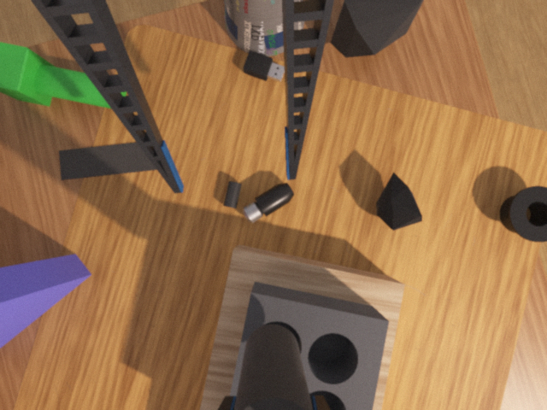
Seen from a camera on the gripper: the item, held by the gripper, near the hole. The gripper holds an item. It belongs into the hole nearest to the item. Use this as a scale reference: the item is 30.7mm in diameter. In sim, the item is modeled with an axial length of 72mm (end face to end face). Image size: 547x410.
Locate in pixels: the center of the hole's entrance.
[276, 346]
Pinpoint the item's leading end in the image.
[271, 351]
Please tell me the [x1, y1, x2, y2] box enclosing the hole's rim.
[251, 321, 301, 372]
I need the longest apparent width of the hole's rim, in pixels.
51
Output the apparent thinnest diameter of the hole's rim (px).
50
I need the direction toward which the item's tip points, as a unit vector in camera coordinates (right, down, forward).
[-0.02, 0.03, 1.00]
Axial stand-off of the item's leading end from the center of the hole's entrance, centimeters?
1.63 cm
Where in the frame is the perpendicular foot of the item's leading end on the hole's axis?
[276, 358]
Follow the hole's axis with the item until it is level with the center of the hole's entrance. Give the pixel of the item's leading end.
[272, 340]
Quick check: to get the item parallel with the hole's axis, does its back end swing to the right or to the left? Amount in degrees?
1° left
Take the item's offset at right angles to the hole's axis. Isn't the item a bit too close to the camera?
Yes
